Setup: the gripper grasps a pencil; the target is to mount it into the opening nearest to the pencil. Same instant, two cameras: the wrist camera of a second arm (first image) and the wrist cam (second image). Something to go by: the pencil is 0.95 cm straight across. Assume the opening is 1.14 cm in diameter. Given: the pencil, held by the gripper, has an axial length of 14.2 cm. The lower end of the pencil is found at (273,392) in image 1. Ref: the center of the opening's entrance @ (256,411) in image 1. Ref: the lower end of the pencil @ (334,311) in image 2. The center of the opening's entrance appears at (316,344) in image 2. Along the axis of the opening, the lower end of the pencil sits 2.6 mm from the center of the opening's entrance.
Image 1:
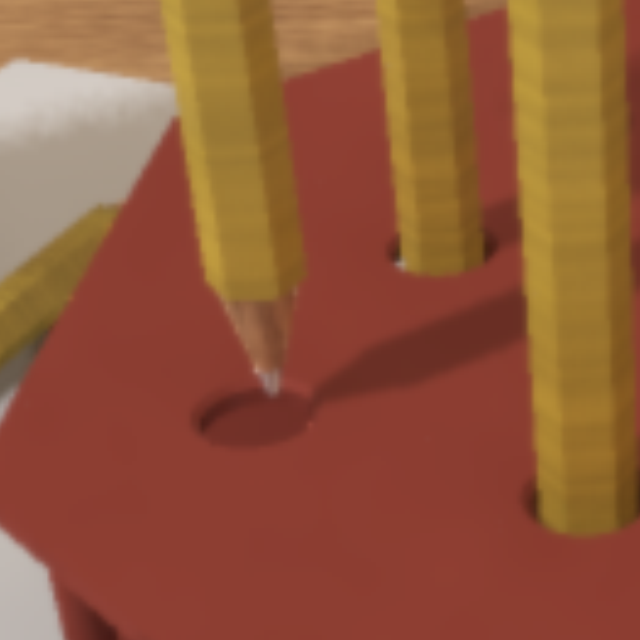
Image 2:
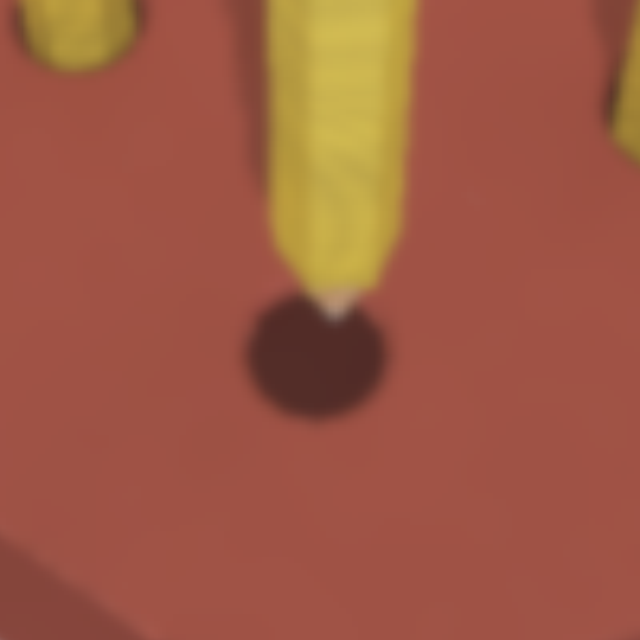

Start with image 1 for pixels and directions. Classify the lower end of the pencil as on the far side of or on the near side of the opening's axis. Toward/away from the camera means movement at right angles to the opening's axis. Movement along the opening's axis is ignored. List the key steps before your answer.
Image 1: bottom at (273,392), opening at (256,411)
Image 2: bottom at (334,311), opening at (316,344)
Let g be the gap along the axis, d the offset away from image 1's camera, and s the offset to the right in image 1
s ≈ 1.9 mm
In image 1 it looks 1.7 mm out along the axis: 0.84 g + 0.55 d = 1.7
In image 2 it looks 1.4 mm across the axis (right is positive): -0.96 d + 0.28 s = 1.4
Solving: g = 2.6 mm, d = -0.9 mm
So: near side
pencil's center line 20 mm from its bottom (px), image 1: (248,220)
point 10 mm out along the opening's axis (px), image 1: (244,329)
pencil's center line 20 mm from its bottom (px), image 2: (337,197)
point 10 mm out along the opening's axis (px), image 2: (317,290)
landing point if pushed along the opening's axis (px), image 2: (334,325)
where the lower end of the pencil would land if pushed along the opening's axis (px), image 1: (277,413)
